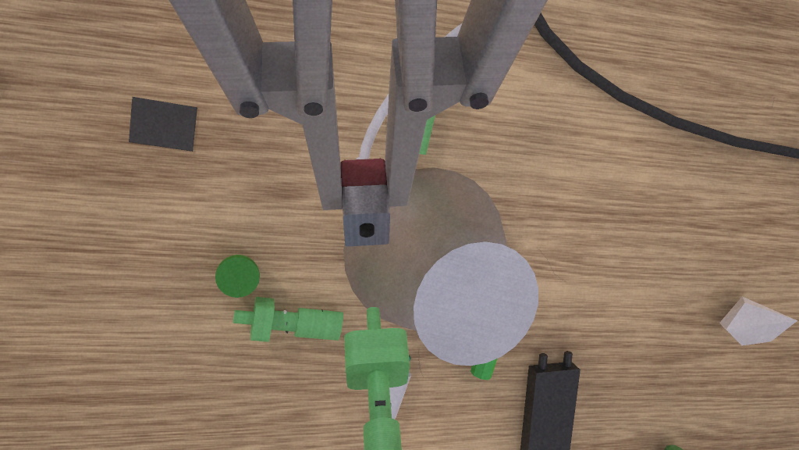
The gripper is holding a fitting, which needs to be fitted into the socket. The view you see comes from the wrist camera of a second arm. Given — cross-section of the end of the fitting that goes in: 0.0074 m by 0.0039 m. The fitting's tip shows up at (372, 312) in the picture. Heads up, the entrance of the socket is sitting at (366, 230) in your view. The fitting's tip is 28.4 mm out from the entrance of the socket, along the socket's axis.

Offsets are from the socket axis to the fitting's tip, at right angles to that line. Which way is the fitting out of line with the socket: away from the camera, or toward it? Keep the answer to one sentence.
It is out of line away from the camera.

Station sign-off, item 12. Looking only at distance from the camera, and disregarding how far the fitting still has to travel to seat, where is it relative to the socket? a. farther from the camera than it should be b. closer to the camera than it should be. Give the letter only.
a

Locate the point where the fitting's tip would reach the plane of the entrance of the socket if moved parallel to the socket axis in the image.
(367, 233)

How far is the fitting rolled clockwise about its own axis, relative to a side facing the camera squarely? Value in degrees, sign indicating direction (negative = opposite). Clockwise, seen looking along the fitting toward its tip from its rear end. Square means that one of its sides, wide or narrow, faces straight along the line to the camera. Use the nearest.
2

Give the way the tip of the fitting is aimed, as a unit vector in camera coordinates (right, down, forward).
[-0.09, -0.82, 0.56]

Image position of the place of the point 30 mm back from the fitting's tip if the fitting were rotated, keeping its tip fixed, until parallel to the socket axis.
(380, 412)

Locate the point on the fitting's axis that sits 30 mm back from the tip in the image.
(380, 412)

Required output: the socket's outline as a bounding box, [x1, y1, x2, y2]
[359, 222, 374, 237]

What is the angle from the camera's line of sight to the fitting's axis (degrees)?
64 degrees

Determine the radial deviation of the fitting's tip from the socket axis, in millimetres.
2.1 mm
